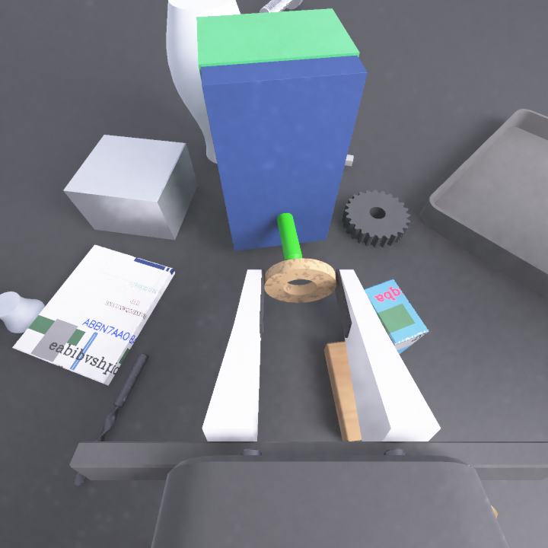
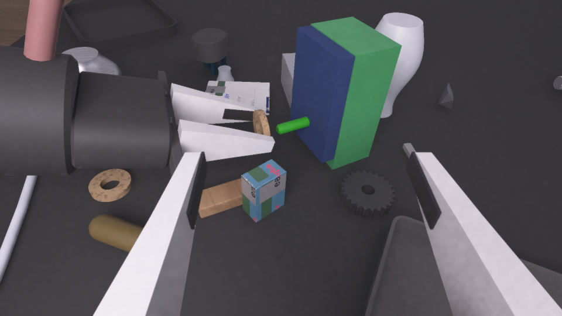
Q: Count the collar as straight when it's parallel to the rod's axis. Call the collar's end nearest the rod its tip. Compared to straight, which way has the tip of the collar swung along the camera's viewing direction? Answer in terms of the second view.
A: Toward the camera
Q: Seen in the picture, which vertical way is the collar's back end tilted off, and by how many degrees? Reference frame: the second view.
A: Up, 5°
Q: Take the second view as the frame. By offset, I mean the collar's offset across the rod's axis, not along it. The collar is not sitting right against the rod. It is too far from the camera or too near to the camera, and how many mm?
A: Too near to the camera, by 3.2 mm.
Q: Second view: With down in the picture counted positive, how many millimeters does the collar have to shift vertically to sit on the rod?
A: 3.6 mm
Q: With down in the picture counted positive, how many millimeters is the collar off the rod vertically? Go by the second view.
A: -3.6 mm
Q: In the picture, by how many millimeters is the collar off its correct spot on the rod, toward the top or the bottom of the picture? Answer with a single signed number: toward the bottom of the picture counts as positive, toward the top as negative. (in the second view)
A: -3.6 mm
